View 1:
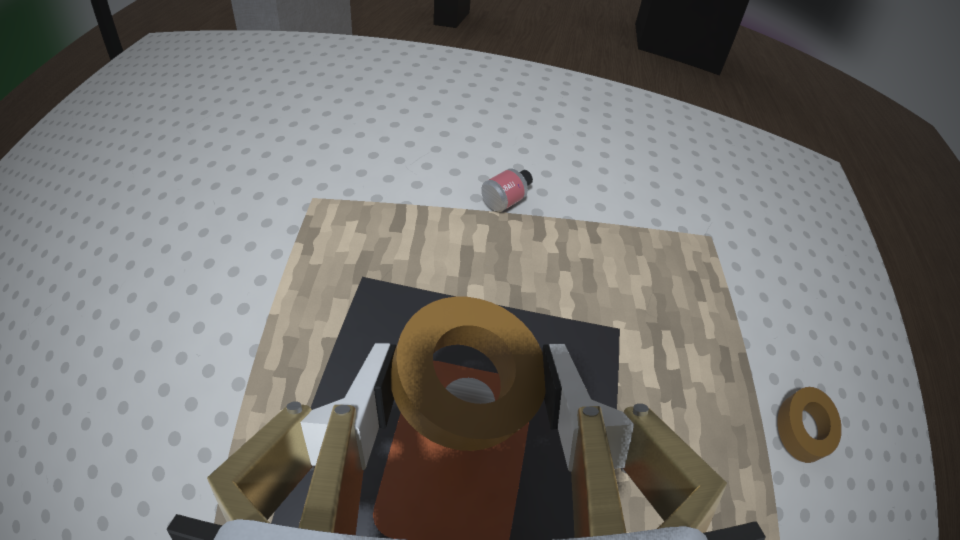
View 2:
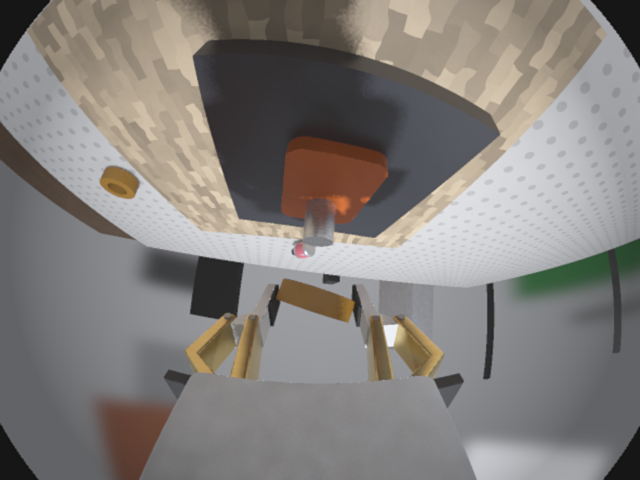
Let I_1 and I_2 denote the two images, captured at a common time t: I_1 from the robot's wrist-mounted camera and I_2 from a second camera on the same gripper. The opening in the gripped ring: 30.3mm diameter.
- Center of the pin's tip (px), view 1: (468, 402)
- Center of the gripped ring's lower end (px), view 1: (462, 380)
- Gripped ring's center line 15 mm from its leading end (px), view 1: (475, 363)
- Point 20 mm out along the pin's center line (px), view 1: (470, 385)
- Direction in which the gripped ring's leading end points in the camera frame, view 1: [-0.31, 0.59, 0.75]
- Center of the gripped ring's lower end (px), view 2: (318, 291)
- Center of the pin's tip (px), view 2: (317, 242)
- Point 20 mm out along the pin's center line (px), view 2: (315, 266)
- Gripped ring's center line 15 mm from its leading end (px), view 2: (312, 310)
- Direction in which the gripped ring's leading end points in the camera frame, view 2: [0.31, -0.91, 0.27]
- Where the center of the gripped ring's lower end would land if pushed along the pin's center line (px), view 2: (322, 239)
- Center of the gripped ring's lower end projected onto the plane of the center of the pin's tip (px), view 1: (458, 414)

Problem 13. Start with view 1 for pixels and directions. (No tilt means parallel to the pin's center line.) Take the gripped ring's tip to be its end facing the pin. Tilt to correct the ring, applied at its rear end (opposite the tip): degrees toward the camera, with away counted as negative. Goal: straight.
2°

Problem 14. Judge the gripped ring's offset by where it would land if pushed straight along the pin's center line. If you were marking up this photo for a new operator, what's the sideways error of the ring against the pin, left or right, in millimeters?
Left, 3 mm

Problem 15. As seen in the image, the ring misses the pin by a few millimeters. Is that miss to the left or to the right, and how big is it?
To the left, 3 mm

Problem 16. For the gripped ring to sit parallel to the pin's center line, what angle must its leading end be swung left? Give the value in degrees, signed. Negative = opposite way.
-13

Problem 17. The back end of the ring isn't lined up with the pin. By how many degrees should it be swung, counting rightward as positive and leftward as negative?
-13°

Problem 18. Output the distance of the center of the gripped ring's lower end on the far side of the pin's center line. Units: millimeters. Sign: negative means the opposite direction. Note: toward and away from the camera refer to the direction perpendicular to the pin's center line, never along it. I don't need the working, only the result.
-6

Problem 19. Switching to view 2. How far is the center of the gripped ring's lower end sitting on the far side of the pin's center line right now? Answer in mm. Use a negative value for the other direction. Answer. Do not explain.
-6

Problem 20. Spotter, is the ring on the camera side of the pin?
Yes
